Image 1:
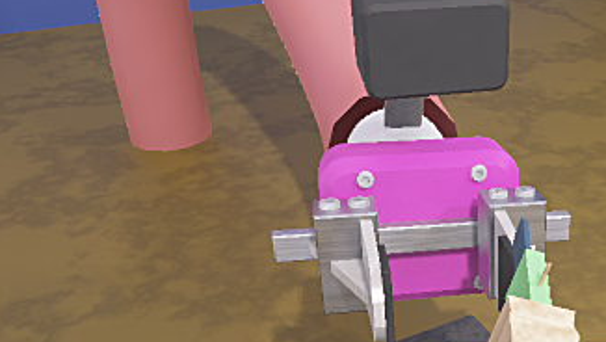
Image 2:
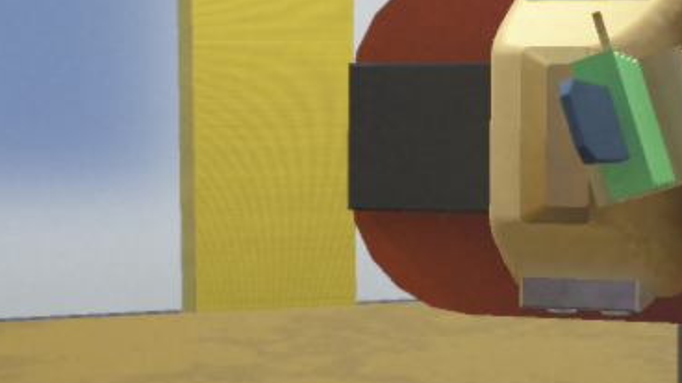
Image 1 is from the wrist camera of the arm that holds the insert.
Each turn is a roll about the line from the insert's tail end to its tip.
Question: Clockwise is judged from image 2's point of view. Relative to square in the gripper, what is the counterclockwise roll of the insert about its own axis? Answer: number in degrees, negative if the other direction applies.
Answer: 18

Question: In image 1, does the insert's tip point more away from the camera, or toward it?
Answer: Away
